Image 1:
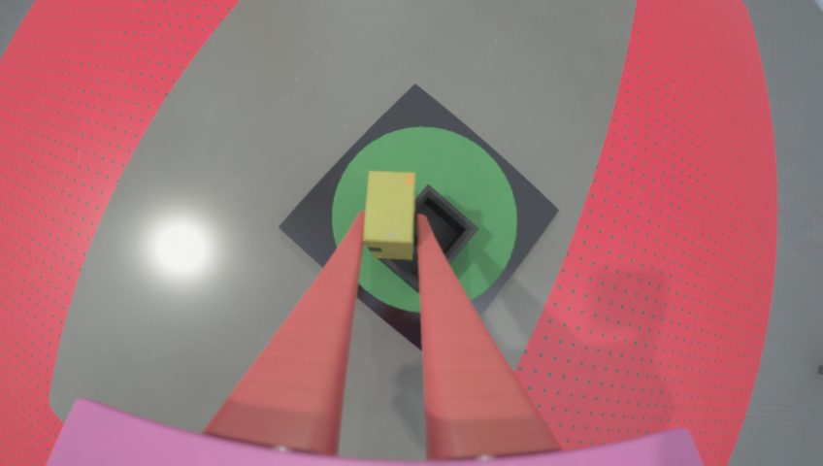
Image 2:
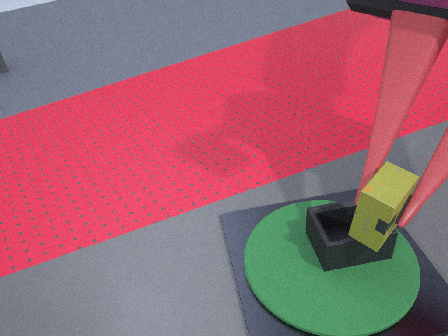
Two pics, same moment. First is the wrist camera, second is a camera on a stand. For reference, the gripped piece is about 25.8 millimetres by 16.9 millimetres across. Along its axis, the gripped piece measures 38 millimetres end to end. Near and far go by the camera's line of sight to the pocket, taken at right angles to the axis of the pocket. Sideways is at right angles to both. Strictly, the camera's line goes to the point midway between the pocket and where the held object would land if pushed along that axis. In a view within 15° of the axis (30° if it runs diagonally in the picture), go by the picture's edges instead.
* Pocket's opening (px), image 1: (426, 238)
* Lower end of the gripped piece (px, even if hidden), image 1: (394, 230)
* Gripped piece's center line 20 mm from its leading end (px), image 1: (392, 218)
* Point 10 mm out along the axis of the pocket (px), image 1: (430, 236)
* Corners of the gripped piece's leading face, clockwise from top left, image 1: (379, 203), (413, 204), (411, 258), (375, 256)
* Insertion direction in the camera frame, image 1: [-0.12, 0.11, 0.99]
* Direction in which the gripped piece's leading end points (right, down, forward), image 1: [0.00, 0.22, 0.97]
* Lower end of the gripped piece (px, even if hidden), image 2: (373, 228)
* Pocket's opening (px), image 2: (350, 219)
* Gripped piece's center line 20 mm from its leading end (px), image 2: (382, 206)
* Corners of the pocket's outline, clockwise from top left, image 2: (315, 210), (367, 200), (387, 228), (331, 239)
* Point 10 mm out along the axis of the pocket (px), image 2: (352, 206)
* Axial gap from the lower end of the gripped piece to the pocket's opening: 3.6 mm
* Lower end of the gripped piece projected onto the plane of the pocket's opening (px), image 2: (373, 233)
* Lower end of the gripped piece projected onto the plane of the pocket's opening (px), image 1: (394, 231)
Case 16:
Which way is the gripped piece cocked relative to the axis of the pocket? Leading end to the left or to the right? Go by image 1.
Right
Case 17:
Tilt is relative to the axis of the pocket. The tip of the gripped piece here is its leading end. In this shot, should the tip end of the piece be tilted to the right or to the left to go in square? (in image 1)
It should be tilted to the left.
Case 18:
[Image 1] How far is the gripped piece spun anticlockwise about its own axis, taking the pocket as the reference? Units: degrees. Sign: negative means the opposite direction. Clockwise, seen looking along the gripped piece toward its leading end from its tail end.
37
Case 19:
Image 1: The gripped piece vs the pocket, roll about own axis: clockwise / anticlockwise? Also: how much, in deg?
37° anticlockwise
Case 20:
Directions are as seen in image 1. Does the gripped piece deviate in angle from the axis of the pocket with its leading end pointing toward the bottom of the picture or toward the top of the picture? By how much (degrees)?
7° down
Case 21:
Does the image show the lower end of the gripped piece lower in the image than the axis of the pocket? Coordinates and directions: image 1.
No
